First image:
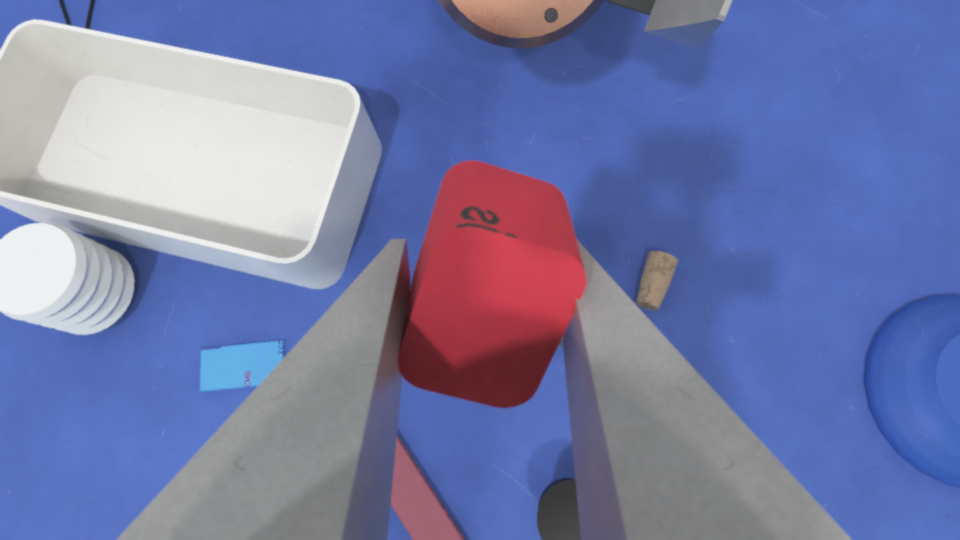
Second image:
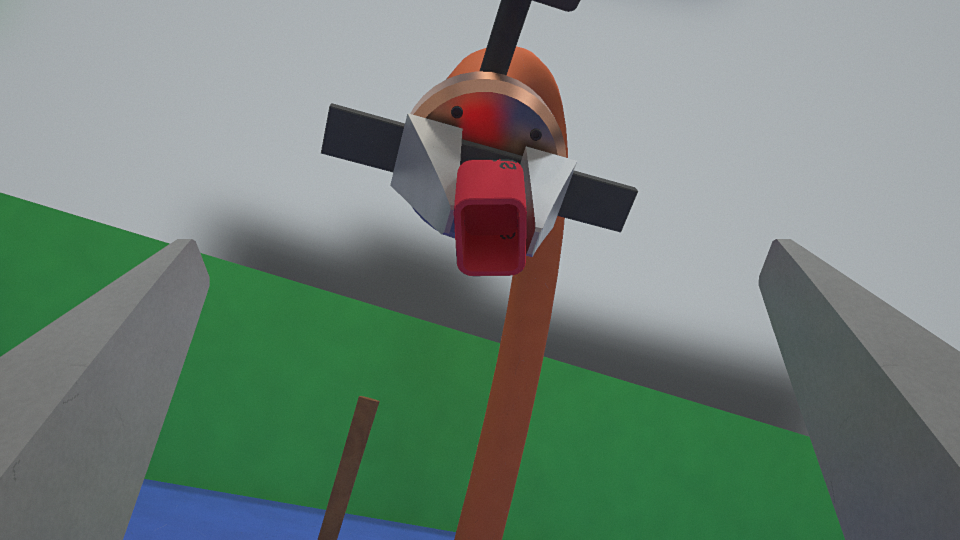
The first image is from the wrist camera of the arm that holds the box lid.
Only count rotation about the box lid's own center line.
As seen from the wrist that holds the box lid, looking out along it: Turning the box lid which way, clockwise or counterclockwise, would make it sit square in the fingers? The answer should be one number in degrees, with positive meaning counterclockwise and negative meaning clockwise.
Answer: +18
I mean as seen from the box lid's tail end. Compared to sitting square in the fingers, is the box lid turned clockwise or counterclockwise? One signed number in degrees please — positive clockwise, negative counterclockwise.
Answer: +18
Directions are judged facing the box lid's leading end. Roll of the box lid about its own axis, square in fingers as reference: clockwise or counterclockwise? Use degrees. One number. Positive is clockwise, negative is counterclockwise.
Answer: -18
